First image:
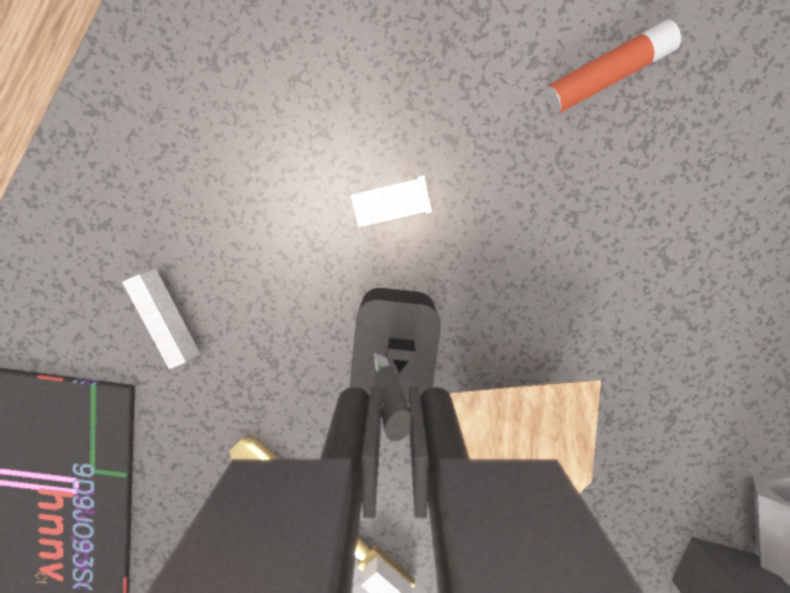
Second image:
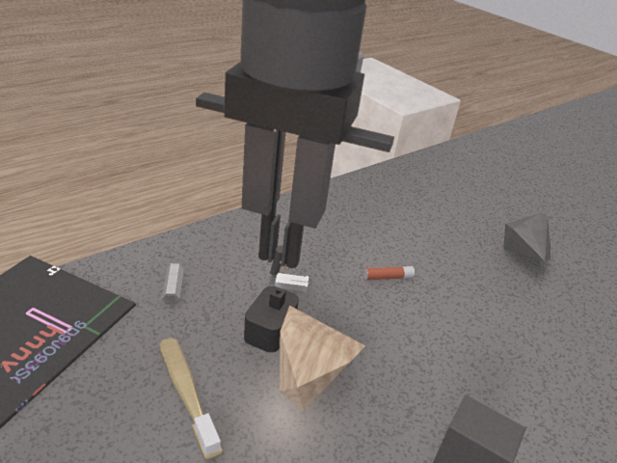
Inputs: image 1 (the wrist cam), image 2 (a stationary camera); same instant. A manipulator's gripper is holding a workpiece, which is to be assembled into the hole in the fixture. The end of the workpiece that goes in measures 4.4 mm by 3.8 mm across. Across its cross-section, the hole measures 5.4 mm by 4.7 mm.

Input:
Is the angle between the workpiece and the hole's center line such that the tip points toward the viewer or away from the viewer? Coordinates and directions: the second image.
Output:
away

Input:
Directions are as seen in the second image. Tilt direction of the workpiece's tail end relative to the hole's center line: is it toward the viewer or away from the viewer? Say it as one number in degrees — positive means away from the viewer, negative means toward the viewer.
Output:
-8

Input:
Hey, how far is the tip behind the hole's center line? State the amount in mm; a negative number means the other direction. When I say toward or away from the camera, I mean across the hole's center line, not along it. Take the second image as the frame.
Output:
5.0

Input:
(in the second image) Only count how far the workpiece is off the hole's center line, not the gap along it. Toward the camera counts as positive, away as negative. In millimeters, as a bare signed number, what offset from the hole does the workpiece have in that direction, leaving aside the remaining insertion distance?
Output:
-5.0

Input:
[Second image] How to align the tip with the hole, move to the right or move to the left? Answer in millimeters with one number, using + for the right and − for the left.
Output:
5.7

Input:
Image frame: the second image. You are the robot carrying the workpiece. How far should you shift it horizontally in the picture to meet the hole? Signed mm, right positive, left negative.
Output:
+5.7 mm

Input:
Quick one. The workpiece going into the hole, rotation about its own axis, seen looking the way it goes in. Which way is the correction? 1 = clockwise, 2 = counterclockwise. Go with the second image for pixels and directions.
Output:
2

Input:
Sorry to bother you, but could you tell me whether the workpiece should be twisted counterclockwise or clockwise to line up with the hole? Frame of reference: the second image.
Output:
Counterclockwise

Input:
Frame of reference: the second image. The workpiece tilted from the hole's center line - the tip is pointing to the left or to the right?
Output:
left

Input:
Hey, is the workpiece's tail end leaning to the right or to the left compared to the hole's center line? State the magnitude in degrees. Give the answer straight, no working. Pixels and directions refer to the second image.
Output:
right, 7°
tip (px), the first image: [378, 358]
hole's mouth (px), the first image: [400, 364]
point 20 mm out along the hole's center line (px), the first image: [401, 389]
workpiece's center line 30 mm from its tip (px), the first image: [393, 408]
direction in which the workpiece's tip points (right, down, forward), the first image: [-0.16, -0.28, 0.95]
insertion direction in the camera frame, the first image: [0.00, -0.19, 0.98]
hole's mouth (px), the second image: [278, 292]
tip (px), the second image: [271, 283]
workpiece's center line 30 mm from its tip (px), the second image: [279, 256]
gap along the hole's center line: 3.3 mm
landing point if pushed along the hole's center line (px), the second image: [270, 286]
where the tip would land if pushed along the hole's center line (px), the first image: [378, 354]
